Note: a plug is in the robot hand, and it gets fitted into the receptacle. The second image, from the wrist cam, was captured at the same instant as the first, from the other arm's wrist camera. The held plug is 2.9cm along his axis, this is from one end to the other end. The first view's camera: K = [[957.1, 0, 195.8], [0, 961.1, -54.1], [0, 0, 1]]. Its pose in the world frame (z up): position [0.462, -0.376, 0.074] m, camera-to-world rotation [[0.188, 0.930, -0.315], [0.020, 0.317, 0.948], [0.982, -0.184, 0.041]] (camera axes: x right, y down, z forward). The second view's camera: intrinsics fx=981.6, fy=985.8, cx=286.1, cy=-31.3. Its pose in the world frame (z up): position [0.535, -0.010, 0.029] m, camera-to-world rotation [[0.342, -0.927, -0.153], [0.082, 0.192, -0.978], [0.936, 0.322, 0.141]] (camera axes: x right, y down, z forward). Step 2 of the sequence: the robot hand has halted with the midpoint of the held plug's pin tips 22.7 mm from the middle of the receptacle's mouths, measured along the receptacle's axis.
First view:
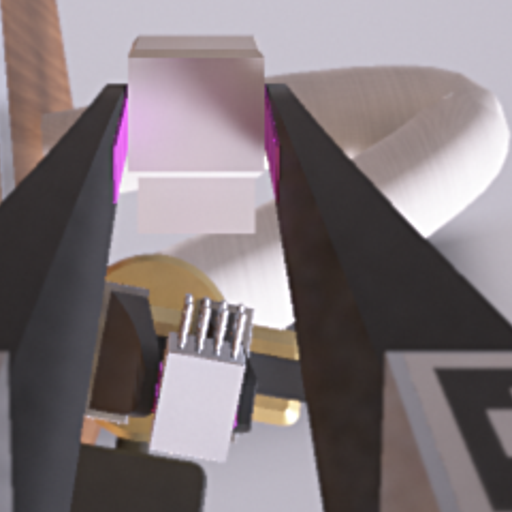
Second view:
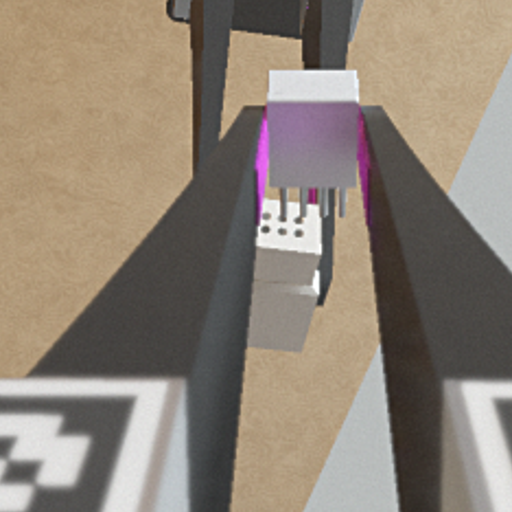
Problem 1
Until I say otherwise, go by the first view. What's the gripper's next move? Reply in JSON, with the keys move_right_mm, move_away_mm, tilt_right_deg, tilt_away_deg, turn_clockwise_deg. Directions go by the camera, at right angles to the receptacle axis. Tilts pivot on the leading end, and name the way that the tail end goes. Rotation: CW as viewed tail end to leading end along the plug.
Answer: {"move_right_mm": -3.6, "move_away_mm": -15.7, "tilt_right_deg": 11, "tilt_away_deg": 0, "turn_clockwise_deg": -1}

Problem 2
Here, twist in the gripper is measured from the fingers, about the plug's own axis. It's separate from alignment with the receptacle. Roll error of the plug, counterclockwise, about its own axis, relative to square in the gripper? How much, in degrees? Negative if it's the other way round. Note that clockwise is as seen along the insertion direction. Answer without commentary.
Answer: 0

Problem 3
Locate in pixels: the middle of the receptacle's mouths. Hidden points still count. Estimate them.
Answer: x=196, y=219

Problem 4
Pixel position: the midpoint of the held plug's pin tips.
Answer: x=215, y=303

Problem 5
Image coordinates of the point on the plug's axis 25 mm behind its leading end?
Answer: x=191, y=424

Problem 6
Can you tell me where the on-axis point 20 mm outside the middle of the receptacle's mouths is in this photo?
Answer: x=196, y=329

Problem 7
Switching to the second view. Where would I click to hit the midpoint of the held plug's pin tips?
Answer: x=312, y=207

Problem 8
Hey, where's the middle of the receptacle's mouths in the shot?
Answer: x=273, y=223

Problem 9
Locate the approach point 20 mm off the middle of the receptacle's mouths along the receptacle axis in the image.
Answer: x=290, y=154

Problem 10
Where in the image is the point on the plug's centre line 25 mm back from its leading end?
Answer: x=312, y=104

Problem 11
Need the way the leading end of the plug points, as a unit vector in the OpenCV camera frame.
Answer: [0.02, 0.83, 0.56]

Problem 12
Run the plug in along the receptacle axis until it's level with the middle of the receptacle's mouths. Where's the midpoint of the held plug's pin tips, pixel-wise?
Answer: x=291, y=288

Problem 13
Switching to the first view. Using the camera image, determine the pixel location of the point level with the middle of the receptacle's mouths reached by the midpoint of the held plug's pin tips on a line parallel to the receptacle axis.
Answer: x=215, y=190

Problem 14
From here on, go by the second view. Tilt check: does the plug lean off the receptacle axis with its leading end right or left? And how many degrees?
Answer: right, 11 degrees
